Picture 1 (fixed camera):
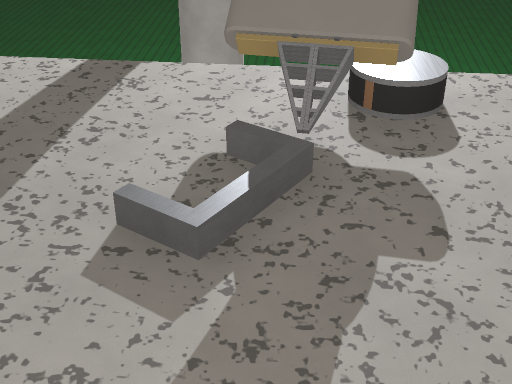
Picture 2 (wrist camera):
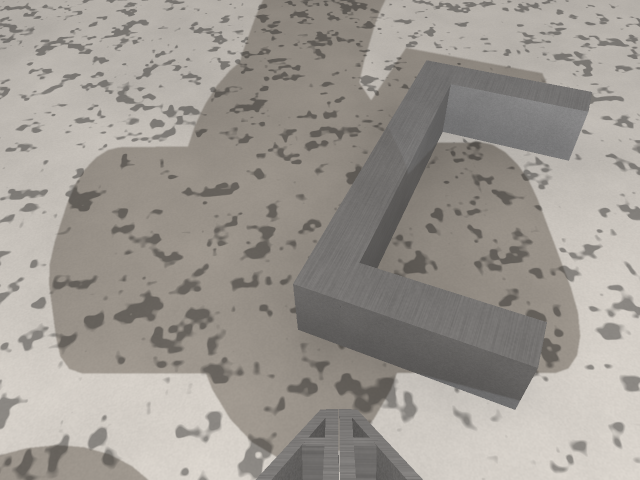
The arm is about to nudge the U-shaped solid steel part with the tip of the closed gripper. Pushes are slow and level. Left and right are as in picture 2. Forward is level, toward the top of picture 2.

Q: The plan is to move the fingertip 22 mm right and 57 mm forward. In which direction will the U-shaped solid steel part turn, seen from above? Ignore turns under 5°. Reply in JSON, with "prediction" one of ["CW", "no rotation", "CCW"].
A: {"prediction": "no rotation"}
